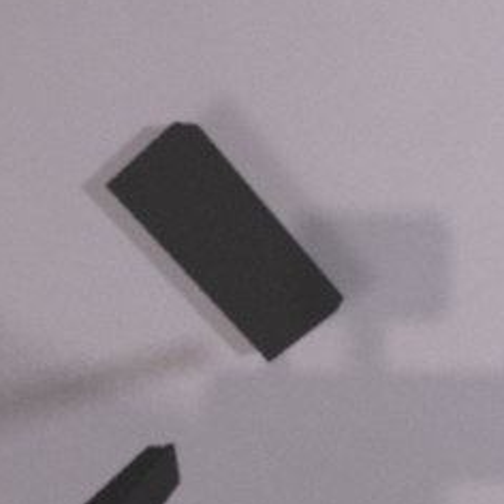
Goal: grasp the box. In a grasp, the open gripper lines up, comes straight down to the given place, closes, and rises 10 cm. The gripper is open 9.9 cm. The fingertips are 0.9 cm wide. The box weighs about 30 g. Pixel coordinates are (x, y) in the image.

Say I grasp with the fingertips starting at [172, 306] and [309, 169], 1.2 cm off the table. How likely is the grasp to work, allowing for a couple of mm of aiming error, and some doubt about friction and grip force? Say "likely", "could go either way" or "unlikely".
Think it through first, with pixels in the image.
Way in: clear.
The fingers overlap it by 1.3 cm from their tips.
Width at the pads: 4.4 cm
Once gripped, the pads press on it head-on.
Weight: about 30 g
Center of mass: [233, 245], 0.1 cm horizontally from the middle of where it's gripped
The pads can hold that.
Answer: likely
